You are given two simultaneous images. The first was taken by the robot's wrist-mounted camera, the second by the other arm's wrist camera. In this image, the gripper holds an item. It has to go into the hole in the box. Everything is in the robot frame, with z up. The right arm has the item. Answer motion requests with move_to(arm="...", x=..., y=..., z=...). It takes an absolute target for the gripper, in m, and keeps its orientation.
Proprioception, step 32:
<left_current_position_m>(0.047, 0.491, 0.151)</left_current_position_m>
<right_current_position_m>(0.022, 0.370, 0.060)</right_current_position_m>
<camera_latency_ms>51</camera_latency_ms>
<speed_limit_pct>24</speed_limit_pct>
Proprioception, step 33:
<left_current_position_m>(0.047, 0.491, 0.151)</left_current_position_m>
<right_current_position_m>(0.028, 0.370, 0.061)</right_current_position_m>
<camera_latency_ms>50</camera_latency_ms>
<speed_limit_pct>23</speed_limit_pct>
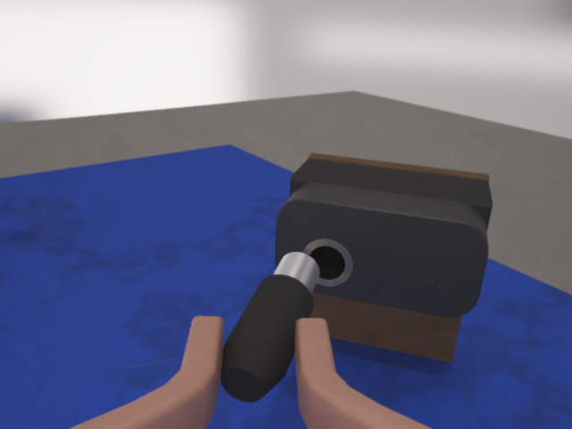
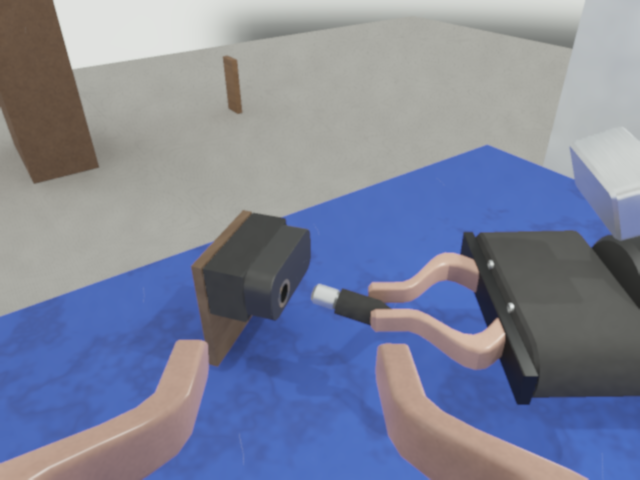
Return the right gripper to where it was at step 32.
move_to(arm="right", x=0.022, y=0.370, z=0.060)
